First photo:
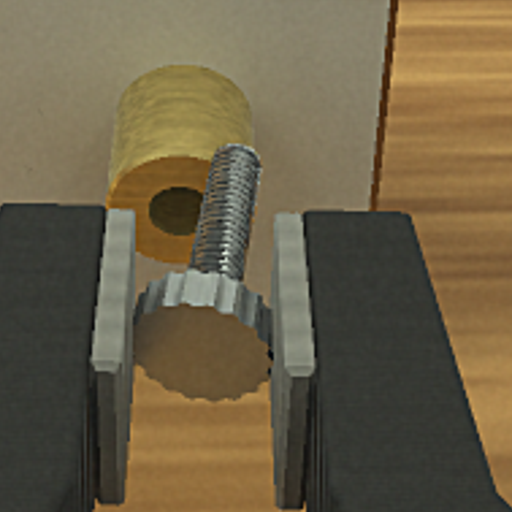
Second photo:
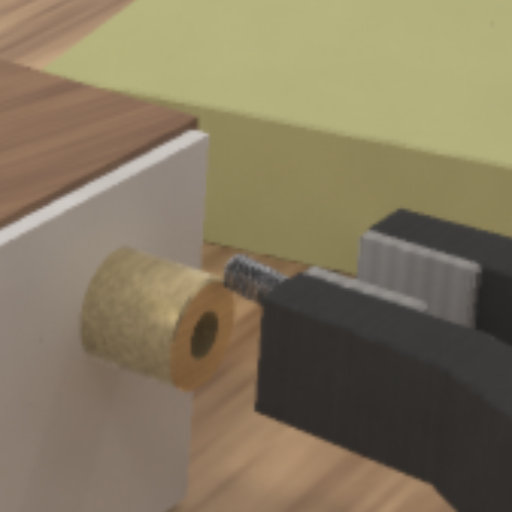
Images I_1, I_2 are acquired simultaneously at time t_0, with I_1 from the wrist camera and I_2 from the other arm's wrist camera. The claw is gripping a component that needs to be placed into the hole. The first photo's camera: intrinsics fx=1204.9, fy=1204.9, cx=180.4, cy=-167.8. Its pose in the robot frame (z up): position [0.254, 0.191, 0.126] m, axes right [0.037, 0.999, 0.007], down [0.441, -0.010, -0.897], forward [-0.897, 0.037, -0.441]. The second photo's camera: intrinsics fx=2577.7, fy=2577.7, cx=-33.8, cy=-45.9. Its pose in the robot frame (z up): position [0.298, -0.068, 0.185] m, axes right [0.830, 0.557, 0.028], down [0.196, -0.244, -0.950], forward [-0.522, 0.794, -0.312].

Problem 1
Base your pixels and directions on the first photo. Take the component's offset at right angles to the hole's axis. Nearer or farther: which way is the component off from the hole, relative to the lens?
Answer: Nearer

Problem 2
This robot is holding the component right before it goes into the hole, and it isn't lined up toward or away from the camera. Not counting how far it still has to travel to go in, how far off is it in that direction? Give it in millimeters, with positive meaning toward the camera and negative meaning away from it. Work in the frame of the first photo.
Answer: +7.0 mm

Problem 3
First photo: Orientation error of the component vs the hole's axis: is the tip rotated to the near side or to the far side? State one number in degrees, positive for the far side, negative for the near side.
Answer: -3.4

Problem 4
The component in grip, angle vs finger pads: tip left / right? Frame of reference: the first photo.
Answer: right

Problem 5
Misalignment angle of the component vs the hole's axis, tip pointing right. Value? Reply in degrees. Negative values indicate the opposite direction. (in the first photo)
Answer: 9.1

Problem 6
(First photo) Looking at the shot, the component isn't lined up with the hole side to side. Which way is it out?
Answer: Right

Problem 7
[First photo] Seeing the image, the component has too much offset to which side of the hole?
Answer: The right
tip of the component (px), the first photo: x=237, y=161
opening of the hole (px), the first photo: x=180, y=211
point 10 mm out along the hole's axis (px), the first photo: x=177, y=289
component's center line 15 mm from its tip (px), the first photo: x=212, y=286
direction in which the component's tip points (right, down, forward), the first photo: [0.18, -0.49, 0.86]
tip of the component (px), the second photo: x=234, y=271
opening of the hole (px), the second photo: x=204, y=335
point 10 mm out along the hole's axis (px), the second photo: x=272, y=359
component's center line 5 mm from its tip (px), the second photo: x=264, y=286
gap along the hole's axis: 0.5 mm
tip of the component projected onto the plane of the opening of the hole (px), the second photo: x=230, y=270
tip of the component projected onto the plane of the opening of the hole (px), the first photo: x=237, y=157

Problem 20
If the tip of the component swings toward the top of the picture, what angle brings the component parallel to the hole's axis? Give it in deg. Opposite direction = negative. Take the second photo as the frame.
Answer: -7.4

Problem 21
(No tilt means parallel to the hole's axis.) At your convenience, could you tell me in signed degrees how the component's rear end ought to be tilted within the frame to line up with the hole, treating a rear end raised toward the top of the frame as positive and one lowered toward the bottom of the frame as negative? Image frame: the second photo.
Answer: +7.4°
